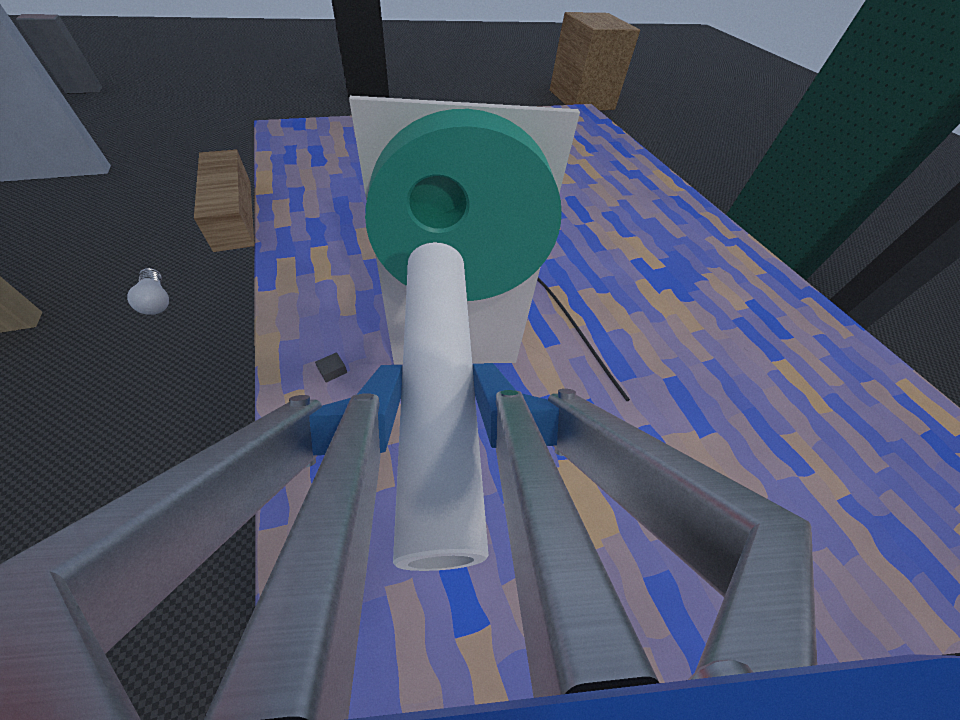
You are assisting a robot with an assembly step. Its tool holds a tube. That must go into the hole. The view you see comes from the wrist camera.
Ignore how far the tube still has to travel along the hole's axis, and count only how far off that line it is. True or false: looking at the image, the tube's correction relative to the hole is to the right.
True
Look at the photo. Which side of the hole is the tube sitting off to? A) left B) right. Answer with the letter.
A
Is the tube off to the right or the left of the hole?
It's off to the left.
